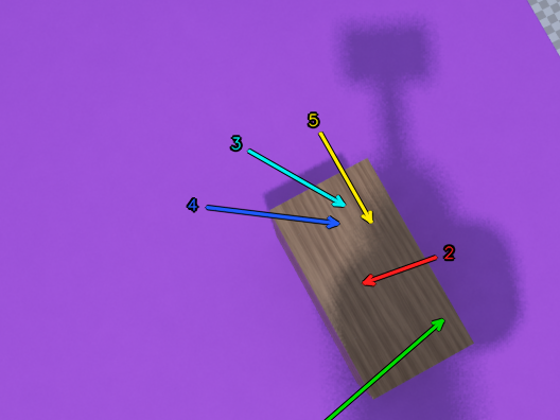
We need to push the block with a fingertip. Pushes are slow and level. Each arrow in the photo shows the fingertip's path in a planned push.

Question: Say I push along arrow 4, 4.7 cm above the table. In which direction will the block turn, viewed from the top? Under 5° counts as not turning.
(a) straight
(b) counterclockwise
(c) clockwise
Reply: c
